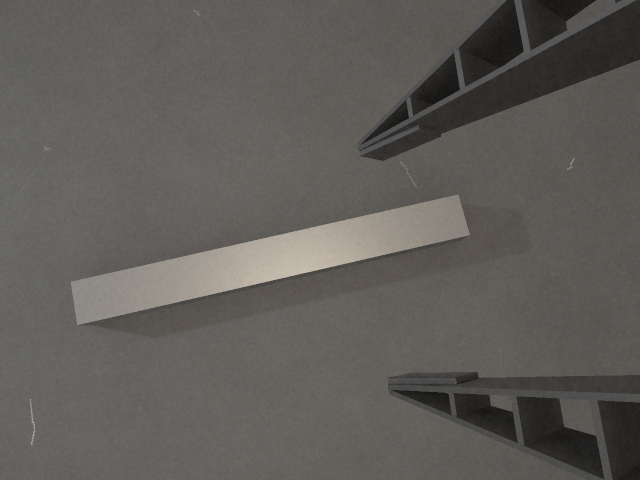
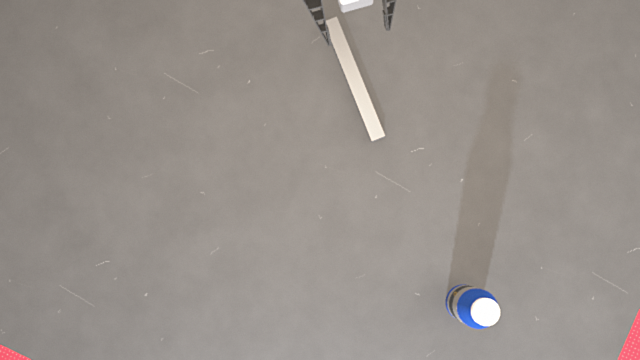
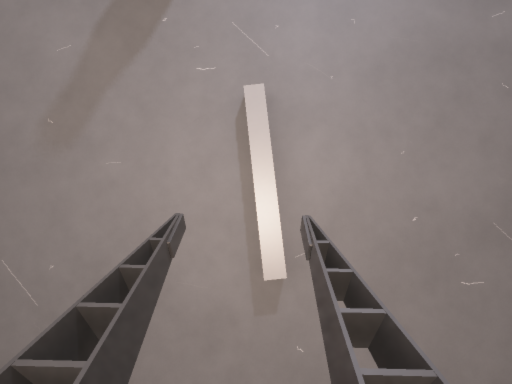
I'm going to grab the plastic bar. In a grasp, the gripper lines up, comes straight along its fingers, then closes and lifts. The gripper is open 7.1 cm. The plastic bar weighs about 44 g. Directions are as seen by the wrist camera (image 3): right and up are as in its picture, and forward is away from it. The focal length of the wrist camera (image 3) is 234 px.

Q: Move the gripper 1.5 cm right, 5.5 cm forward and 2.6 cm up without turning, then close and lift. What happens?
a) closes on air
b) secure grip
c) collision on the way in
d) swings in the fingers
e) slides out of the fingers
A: a

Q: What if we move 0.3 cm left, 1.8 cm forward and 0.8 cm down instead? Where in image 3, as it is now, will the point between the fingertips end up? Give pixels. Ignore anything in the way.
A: (240, 230)

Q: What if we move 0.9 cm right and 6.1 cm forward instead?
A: (257, 212)

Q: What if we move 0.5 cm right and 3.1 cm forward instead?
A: (252, 216)

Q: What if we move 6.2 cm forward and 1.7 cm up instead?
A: (246, 193)
